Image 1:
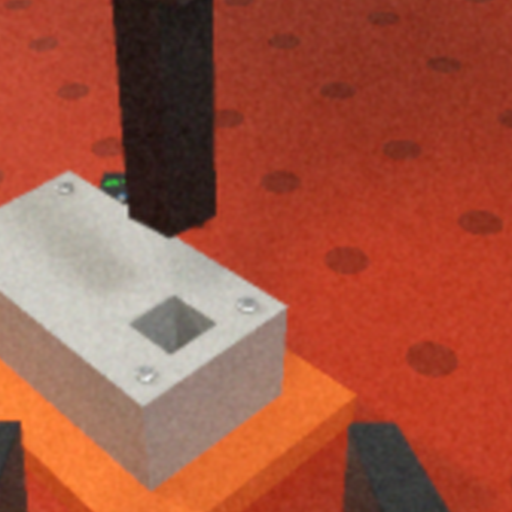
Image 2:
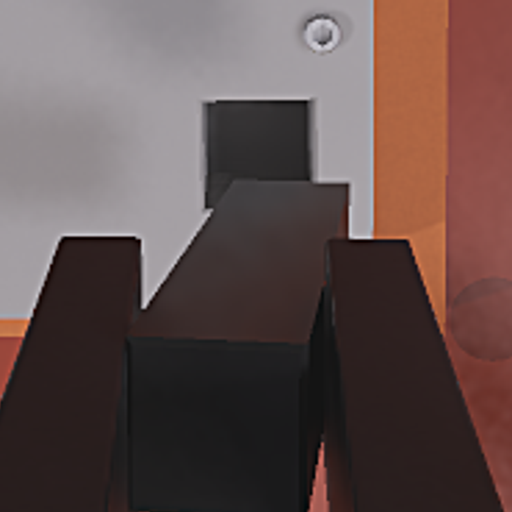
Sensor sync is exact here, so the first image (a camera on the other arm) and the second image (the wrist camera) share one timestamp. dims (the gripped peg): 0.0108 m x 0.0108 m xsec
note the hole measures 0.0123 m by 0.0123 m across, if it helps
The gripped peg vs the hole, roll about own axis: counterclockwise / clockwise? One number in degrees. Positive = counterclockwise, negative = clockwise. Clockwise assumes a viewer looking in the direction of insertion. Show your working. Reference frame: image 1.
Across its tip, its midline runs from [150, 229] to [193, 209]
Matched to the hole, that would run from [150, 229] to [192, 209]
So it's rolled about 1° clockwise
So: -1
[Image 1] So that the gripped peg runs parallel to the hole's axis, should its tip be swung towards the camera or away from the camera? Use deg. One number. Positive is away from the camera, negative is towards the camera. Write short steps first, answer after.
Tip at [171, 219]
30 mm back along its center line: [164, 47]
If it were straight, that would be at [164, 58]
The difference has a component of 12.7 px away from the camera
At about 3.04 px/mm, that's 12.7 / 3.04 = 4.2 mm
Its back end leans asin(4.2 / 30) = 8° that way, so its tip points towards the camera
So: +8
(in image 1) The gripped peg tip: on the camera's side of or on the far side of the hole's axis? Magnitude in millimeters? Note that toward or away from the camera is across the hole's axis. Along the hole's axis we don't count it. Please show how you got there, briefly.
Image 1: tip at [171, 219], hole at [172, 322]
Image 2: tip at [291, 236], hole at [258, 155]
Let g be the gap along the axis, d the offset away from image 1's camera, and s the offset to the right in image 1
s ≈ 0.8 mm
In image 1 it looks 17.9 mm out along the axis: 0.74 g + 0.68 d = 17.9
In image 2 it looks 7.8 mm out along the axis: 0.23 g - 0.66 d - 0.72 s = 7.8
Solving: g = 27.2 mm, d = -3.2 mm
So: Camera's side, 3.2 mm
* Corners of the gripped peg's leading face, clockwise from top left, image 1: [131, 219], [174, 200], [212, 218], [169, 239]
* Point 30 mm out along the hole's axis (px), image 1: [166, 195]
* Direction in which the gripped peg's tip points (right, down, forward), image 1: [0.08, 0.81, 0.58]
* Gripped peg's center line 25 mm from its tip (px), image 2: [267, 297]
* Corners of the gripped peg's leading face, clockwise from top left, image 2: [239, 183], [344, 186], [343, 290], [239, 286]
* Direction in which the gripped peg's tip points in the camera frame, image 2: [0.19, -0.11, 0.98]
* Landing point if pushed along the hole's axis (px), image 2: [284, 167]
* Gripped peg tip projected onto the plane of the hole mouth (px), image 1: [177, 332]
